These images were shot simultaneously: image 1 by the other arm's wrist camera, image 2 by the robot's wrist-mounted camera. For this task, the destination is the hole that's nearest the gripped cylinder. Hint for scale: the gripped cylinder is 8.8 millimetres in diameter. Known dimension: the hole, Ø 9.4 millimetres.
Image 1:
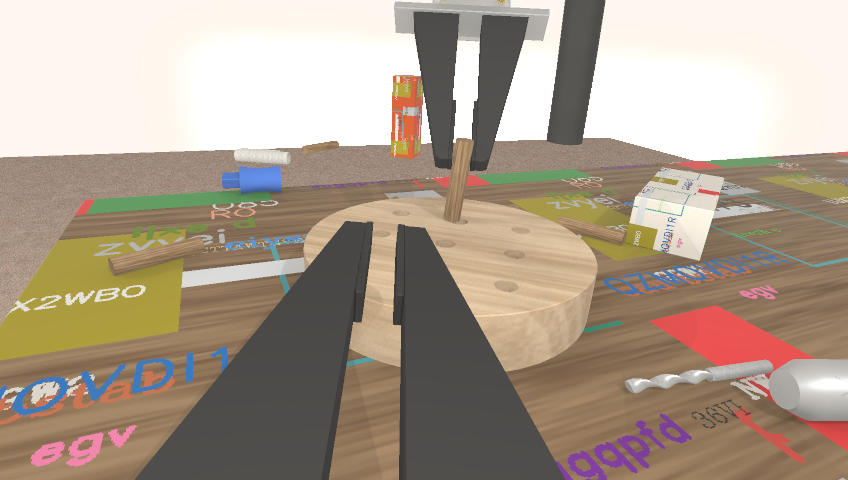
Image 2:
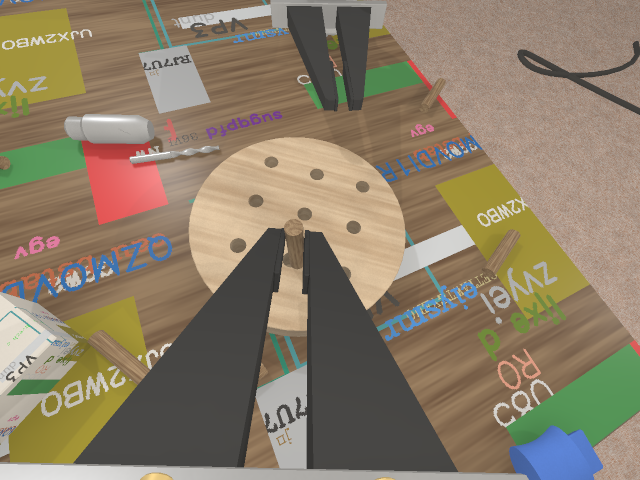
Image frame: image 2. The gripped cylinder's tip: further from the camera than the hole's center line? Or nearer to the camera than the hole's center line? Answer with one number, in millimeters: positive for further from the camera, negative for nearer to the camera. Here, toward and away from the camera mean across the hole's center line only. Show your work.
Image 2: lower end at (297, 262), hole at (290, 259)
Image 1: lower end at (451, 218), hole at (459, 221)
Let g be the gap along the axis, d the offset away from image 2's camera, and s the offset to the right in image 2
s ≈ 4.1 mm
In image 2 it looks -1.2 mm out along the axis: 0.35 g + 0.94 d - 0.03 s = -1.2
In image 1 it looks 1.0 mm out along the axis: 0.94 g - 0.34 d - 0.01 s = 1.0
Solving: g = 0.6 mm, d = -1.4 mm
So: -1.4

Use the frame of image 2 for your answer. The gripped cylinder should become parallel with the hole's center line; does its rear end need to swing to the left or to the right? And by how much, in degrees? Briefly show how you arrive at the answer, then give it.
Lower end at (297, 262)
30 mm back along its center line: (294, 239)
If it were straight, that would be at (300, 241)
The difference has a component of 5.2 px to the left
At about 2.04 px/mm, that's 5.2 / 2.04 = 2.5 mm
Its rear end leans asin(2.5 / 30) = 5° that way, so its lower end points to the right
So: Right, 5°

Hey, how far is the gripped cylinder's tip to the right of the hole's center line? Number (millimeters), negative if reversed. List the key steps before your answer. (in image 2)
Lower end at (297, 262), hole at (290, 259)
Gap along the axis ≈ 0.5 mm
Pushed straight in, it lands at (297, 262)
Its miss has a component of 7.0 px to the right
Scale that way ≈ 1.72 px/mm
Offset = 7.0 / 1.72 = 4.1 mm
So: 4.1

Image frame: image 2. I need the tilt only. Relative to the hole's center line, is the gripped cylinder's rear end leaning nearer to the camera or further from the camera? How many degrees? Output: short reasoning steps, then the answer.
Lower end at (297, 262)
30 mm back along its center line: (294, 239)
If it were straight, that would be at (300, 241)
The difference has a component of 1.6 px further from the camera
At about 1.85 px/mm, that's 1.6 / 1.85 = 0.9 mm
Its rear end leans asin(0.9 / 30) = 2° that way, so its lower end points nearer to the camera
So: Further, 2°
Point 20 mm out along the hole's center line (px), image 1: (462, 184)
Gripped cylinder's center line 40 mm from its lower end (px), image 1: (464, 143)
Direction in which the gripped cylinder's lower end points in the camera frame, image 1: [-0.13, 0.90, 0.41]
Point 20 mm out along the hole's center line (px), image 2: (291, 246)
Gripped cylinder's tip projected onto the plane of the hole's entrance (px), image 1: (451, 219)

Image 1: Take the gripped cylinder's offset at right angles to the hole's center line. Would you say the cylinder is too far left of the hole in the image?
Yes

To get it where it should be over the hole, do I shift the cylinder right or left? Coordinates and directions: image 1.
right
